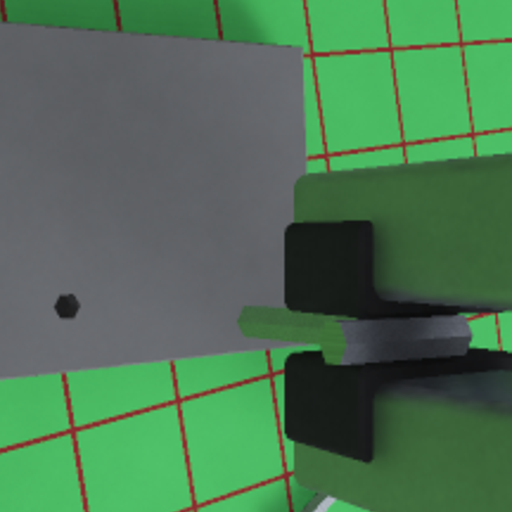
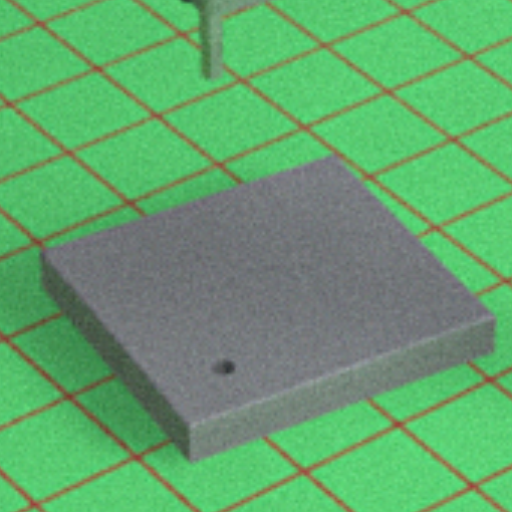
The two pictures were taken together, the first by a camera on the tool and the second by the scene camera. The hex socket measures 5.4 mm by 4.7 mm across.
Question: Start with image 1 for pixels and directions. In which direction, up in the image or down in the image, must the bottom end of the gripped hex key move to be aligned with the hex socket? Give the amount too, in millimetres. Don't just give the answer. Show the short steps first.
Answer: Leading end at [250, 321], hex socket at [67, 306]
Gap along the axis ≈ 70.2 mm
Pushed straight in, it lands at [66, 300]
Its miss has a component of 5.8 px up in the image
Scale that way ≈ 5.21 px/mm
Offset = 5.8 / 5.21 = 1.1 mm
=> down, 1.1 mm

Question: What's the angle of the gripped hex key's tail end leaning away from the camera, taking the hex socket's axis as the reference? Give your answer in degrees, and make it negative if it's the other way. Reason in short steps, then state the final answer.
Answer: If it were straight, the gripped hex key would be seen about 31° from end-on
It's seen about 30° from end-on
Its tail end leans 31 - 30 = 1° toward the camera, so its leading end points away from the camera
=> -1

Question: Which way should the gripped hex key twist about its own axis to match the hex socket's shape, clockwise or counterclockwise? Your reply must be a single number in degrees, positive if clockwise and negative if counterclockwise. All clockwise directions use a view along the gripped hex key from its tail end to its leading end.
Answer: -2

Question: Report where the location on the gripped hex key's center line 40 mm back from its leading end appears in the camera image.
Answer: [446, 336]

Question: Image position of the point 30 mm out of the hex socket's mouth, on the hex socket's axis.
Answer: [130, 314]

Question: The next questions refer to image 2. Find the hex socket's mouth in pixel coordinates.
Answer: [223, 367]

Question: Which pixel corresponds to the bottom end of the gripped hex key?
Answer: [212, 74]

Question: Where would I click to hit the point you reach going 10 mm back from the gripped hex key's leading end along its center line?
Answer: [210, 29]

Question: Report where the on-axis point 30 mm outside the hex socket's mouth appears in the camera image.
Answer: [220, 248]

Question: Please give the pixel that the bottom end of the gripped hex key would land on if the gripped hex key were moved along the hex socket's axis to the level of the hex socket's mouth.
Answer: [220, 364]
